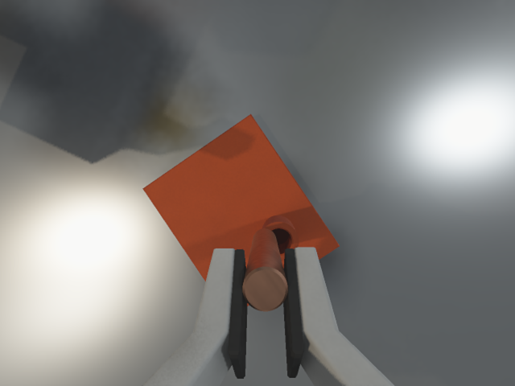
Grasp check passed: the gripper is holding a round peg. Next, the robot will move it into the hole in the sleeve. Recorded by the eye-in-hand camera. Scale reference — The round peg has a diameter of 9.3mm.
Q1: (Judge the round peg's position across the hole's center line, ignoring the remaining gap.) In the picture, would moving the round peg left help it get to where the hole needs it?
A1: No

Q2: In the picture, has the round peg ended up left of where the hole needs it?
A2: Yes

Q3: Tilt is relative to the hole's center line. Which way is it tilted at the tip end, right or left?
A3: left

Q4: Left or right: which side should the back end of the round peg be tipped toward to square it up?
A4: Left

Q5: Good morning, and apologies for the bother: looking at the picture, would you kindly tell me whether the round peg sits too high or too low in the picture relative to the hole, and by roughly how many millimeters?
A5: Too high, by 1 mm

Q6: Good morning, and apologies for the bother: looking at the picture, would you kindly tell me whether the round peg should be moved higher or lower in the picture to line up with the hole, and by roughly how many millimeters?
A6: Lower, by 1 mm

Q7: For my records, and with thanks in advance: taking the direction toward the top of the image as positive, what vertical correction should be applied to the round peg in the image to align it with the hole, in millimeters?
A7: -1 mm
